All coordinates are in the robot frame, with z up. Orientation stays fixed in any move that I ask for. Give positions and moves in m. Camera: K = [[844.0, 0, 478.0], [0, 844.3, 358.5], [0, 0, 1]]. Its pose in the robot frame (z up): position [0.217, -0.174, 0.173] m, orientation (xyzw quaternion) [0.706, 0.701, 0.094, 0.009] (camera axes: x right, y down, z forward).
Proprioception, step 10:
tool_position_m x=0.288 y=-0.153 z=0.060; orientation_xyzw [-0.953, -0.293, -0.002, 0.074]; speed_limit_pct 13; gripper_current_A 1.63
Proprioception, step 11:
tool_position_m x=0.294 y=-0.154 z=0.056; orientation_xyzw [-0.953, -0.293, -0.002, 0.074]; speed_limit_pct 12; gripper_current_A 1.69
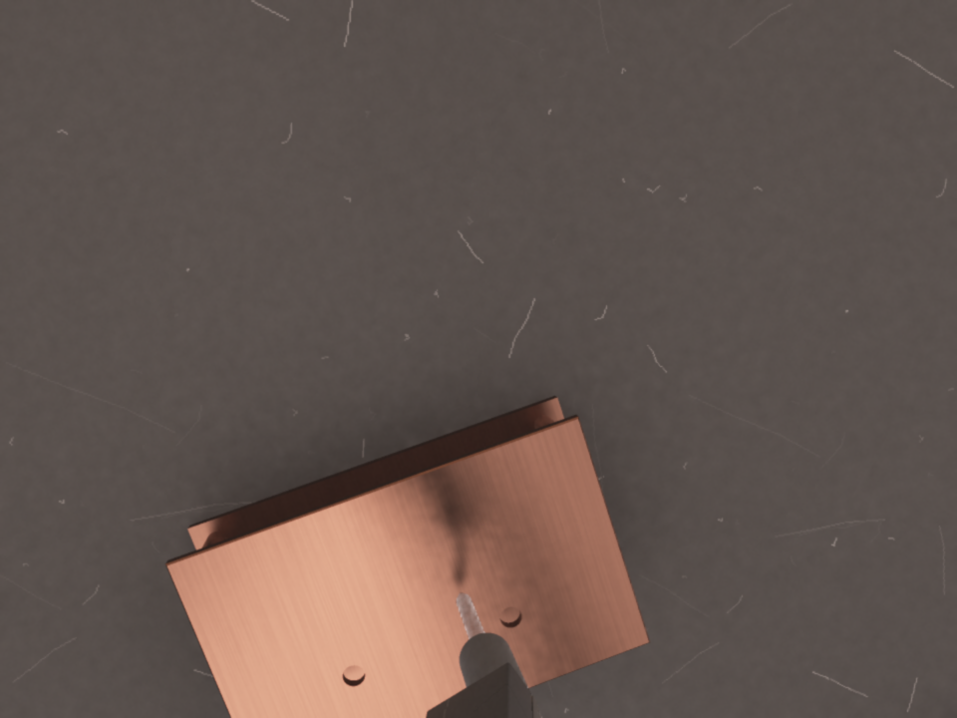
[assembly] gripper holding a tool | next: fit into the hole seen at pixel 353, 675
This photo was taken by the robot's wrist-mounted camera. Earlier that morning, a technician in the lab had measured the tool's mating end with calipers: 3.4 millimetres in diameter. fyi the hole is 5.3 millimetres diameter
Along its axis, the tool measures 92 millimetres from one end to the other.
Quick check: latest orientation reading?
[-0.953, -0.293, -0.002, 0.074]
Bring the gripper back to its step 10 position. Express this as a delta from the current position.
x=-0.006 y=0.001 z=0.004
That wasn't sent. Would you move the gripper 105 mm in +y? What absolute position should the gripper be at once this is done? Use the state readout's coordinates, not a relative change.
x=0.294 y=-0.049 z=0.056
